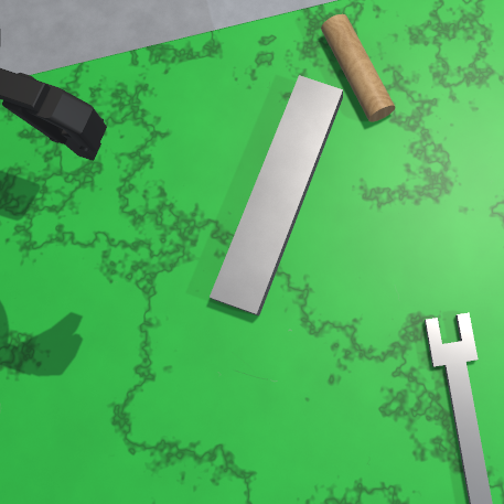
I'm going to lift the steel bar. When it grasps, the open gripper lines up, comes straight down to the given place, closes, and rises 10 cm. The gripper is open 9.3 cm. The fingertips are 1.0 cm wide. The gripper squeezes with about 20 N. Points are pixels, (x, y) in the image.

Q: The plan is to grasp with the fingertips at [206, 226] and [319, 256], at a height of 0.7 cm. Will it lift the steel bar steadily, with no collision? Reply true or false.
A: false
